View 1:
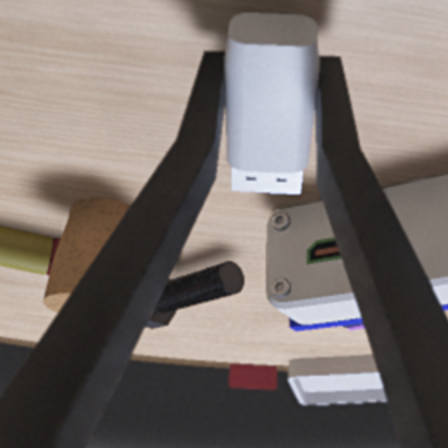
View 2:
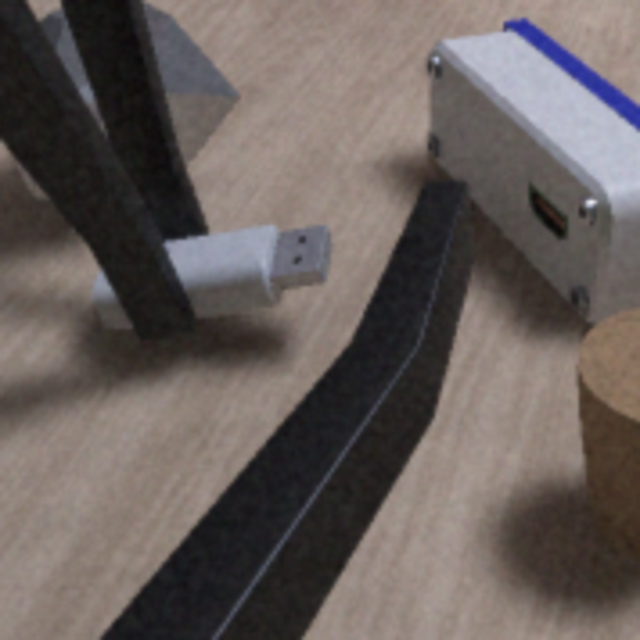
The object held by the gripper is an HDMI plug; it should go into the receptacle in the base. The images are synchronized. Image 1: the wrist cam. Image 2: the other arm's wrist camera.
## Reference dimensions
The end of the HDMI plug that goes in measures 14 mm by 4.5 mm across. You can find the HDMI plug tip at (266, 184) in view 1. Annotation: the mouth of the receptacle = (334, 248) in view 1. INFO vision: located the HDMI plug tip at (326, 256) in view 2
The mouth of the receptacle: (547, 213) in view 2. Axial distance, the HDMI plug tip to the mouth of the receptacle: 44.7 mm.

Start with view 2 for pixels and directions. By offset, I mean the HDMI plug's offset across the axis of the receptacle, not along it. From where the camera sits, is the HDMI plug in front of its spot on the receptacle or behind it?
in front

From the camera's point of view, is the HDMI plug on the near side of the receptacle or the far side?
The near side.

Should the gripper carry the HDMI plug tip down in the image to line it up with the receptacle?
yes

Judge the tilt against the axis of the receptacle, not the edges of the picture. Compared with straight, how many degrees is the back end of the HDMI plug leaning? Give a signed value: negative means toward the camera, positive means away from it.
+29°

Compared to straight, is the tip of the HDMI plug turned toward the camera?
Yes

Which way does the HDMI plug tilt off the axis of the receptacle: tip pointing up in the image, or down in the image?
down
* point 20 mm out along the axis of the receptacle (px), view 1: (308, 221)
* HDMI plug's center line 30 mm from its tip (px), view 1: (271, 74)
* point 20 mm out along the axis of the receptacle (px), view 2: (453, 235)
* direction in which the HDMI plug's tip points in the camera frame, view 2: [0.99, -0.16, -0.04]
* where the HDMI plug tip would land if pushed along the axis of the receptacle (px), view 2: (548, 207)
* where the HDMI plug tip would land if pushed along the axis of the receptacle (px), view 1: (334, 254)
